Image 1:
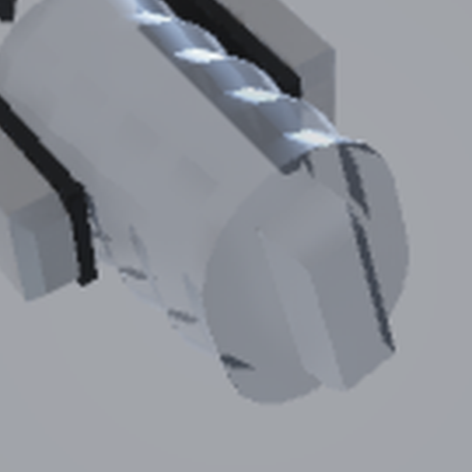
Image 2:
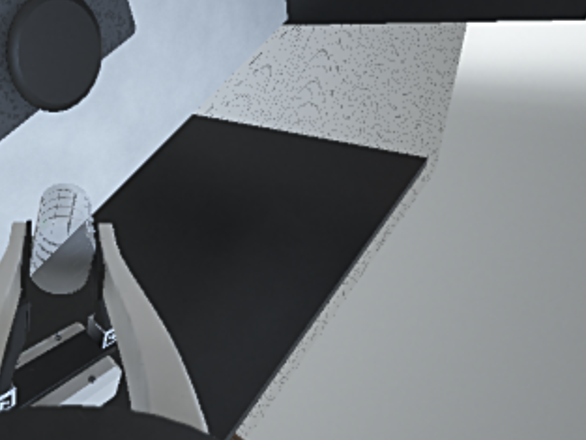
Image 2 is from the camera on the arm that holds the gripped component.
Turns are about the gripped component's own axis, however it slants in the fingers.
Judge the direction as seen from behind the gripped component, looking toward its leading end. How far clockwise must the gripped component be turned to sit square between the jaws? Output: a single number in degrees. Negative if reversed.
-8.7

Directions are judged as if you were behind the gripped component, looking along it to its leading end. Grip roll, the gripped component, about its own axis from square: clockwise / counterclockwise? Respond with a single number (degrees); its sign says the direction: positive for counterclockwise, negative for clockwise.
-8.7

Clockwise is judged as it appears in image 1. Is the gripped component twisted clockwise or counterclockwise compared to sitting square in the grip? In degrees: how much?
Counterclockwise, 8.7°

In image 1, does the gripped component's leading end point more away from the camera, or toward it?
Toward
